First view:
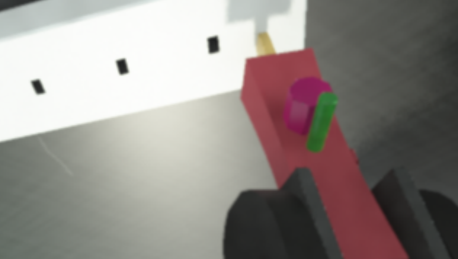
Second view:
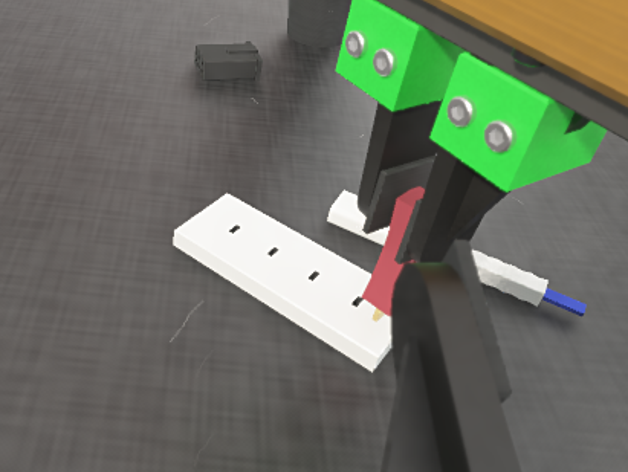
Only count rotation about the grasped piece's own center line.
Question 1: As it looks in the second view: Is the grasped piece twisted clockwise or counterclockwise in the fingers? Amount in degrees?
14° counterclockwise

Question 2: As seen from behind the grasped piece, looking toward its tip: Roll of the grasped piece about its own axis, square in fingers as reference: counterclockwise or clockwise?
counterclockwise

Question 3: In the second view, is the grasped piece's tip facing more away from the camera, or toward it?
away
